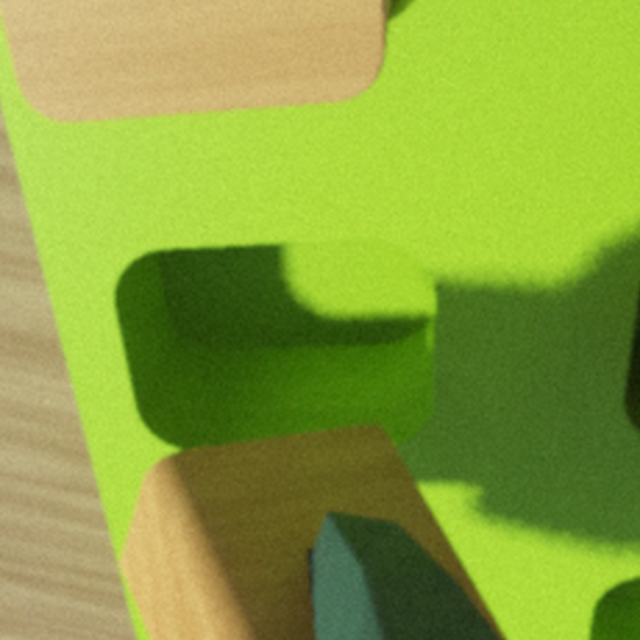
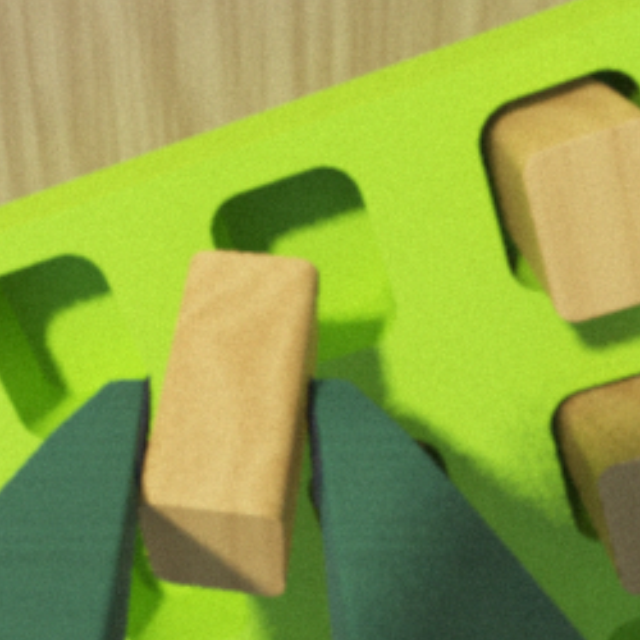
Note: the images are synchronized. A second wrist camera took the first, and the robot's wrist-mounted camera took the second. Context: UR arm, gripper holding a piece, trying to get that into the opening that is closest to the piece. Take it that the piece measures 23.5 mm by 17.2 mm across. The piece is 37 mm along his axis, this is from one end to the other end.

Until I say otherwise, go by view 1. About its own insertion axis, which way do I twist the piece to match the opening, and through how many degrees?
Counterclockwise, through 20 degrees.
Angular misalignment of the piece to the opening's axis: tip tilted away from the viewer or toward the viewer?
toward
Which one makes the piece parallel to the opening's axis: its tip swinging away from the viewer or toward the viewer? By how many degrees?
11° away
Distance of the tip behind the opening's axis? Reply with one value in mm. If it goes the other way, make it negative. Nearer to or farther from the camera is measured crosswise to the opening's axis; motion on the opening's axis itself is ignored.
7
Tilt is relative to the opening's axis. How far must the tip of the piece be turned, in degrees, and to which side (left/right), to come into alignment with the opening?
30 degrees, right
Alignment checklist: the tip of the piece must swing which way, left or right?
right
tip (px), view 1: [251, 499]
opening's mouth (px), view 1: [275, 354]
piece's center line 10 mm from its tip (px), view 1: [294, 588]
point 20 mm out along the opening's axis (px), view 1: [250, 494]
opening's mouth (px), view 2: [304, 272]
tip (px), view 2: [256, 309]
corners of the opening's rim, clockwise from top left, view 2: [198, 206], [350, 154], [406, 336], [263, 379]
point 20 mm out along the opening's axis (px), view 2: [305, 322]
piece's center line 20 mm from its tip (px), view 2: [235, 431]
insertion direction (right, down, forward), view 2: [0.05, -0.46, 0.89]
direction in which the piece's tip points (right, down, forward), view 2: [0.15, -0.85, 0.51]
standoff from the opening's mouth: 13 mm
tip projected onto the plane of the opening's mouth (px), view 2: [259, 277]
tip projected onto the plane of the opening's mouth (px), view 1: [267, 412]
